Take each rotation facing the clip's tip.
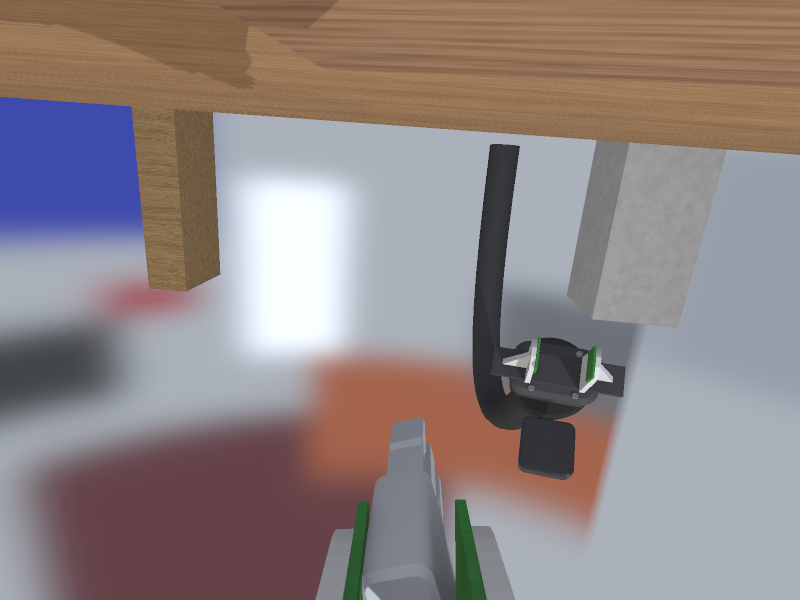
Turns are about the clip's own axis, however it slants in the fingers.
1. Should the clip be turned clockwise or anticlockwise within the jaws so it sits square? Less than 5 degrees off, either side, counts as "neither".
anticlockwise

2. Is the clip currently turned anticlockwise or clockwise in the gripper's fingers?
clockwise
